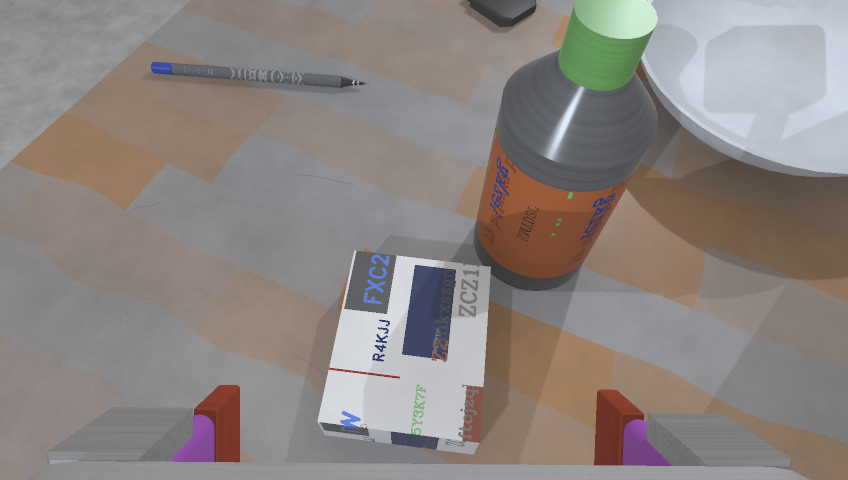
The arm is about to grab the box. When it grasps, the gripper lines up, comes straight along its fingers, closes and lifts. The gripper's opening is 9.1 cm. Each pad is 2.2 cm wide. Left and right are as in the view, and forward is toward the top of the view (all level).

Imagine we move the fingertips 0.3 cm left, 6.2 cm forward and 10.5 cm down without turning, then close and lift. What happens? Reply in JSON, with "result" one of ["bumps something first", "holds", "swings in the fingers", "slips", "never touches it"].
{"result": "holds"}
